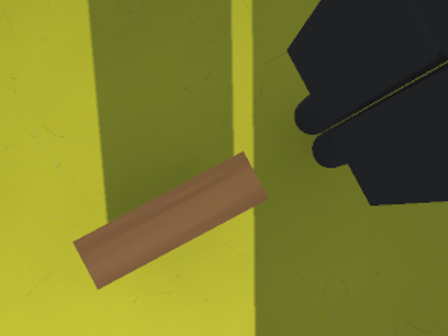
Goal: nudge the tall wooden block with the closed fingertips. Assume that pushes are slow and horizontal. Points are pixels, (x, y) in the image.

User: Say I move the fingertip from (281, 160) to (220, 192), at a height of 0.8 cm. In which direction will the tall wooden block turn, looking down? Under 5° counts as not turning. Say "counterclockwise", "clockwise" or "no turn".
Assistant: no turn
